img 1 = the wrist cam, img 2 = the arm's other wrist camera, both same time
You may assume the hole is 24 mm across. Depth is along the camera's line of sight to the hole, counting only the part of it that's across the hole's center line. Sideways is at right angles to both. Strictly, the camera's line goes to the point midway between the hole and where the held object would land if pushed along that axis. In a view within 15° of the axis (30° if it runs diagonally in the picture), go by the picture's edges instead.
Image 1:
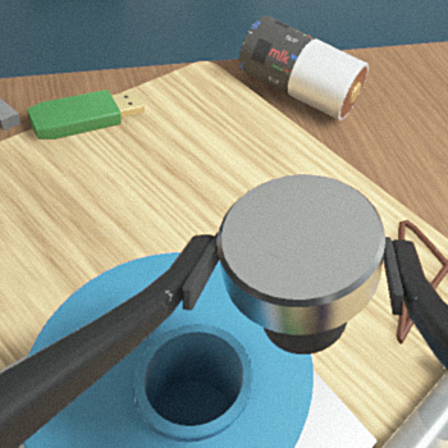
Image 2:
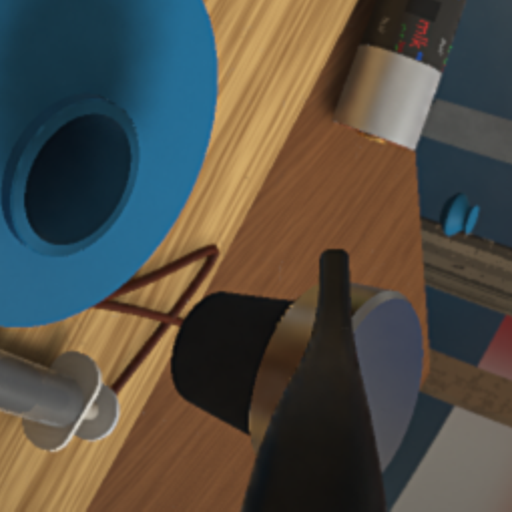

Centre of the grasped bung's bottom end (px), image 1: [305, 313]
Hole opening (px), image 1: [195, 376]
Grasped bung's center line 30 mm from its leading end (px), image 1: [301, 231]
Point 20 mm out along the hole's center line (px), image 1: [200, 336]
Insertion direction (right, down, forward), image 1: [-0.24, 0.72, 0.65]
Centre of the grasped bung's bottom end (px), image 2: [211, 348]
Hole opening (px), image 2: [80, 180]
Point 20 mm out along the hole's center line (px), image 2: [168, 229]
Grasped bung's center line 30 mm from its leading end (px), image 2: [373, 397]
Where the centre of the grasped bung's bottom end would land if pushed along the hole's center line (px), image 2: [99, 281]
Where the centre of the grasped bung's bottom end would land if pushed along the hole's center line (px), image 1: [286, 366]

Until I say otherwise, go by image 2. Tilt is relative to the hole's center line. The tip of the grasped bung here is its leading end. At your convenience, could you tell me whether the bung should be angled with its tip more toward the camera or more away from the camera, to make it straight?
Toward

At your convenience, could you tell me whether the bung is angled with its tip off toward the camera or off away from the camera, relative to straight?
Away

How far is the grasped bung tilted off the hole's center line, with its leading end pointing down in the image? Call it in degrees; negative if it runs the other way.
9

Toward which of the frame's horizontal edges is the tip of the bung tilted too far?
Toward the bottom edge

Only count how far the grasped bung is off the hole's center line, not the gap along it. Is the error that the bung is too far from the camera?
Yes

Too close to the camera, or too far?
Too far.
